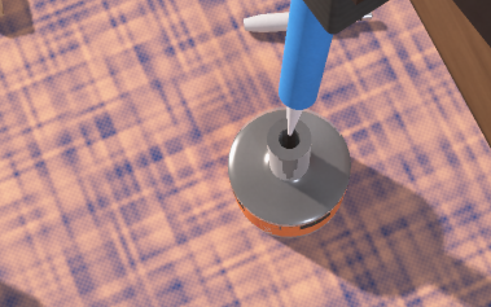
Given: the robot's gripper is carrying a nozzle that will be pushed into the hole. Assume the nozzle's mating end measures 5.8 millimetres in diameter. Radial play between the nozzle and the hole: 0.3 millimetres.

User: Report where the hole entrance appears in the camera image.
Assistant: [289, 138]
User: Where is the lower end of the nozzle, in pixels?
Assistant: [289, 133]
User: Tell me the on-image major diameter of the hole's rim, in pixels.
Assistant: 21 px
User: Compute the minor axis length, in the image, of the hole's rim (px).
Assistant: 20 px
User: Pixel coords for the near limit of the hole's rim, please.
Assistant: [289, 149]
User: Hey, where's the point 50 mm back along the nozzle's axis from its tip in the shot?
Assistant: [309, 32]
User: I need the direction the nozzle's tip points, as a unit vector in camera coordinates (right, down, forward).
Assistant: [-0.09, 0.33, 0.94]
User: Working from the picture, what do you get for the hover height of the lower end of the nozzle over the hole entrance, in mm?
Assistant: 4.4 mm
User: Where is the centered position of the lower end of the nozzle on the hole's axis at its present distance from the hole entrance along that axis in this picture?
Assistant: [289, 134]
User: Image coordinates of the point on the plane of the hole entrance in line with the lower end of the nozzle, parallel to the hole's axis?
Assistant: [289, 138]
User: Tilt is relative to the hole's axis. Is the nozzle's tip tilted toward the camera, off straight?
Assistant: Yes.
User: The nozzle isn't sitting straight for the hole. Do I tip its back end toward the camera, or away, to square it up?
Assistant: Toward
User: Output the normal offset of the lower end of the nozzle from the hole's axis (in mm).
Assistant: 0.2 mm
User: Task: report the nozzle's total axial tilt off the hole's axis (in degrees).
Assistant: 9°
